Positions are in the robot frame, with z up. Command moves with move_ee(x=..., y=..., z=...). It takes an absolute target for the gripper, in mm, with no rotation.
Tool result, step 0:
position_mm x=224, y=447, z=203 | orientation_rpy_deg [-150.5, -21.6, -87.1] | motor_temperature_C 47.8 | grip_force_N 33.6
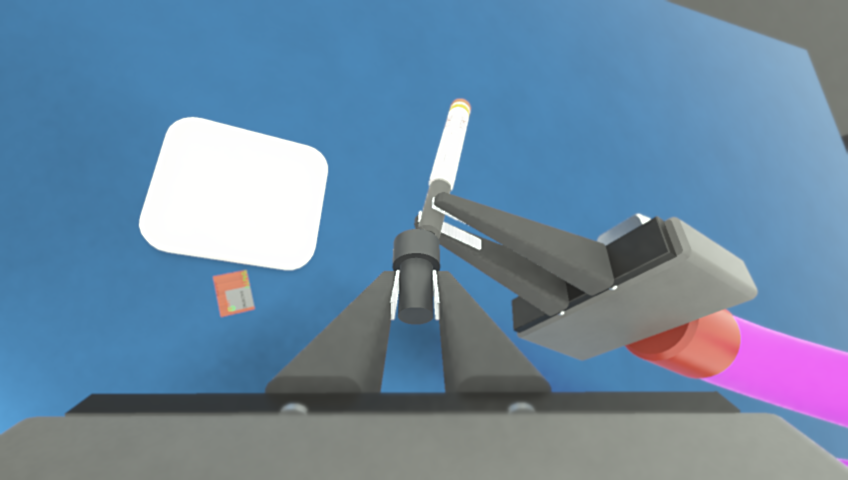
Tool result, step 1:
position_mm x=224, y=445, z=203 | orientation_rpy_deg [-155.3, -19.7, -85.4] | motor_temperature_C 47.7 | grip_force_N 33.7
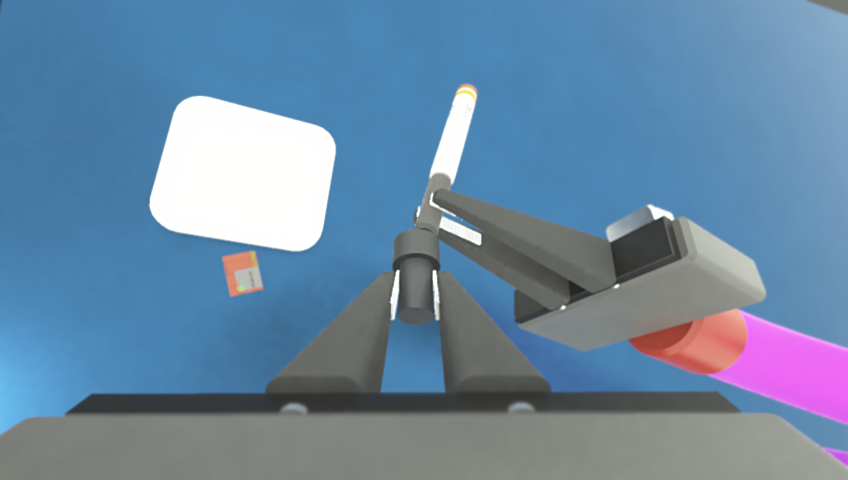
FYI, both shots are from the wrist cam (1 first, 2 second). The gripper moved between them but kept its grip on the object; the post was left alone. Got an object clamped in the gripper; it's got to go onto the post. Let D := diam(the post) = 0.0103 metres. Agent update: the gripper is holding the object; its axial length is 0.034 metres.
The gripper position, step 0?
x=224, y=447, z=203

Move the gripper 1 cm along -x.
move_ee(x=214, y=445, z=203)

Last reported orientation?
[-155.3, -19.7, -85.4]
